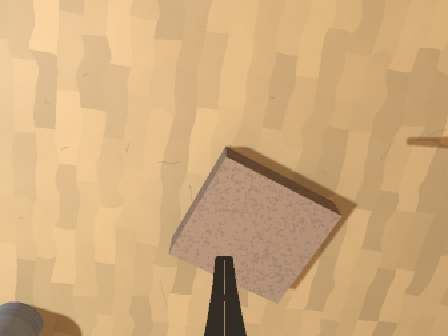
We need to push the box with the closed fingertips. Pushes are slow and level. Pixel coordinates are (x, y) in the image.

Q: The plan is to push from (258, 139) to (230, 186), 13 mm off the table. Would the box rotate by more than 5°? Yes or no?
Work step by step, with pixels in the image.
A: In the image, it goes mostly down.
The center of mass is at (252, 227).
The push's line passes left of the center of mass.
Pushing down, left of the center of mass, turns it counterclockwise.
Answer: Yes
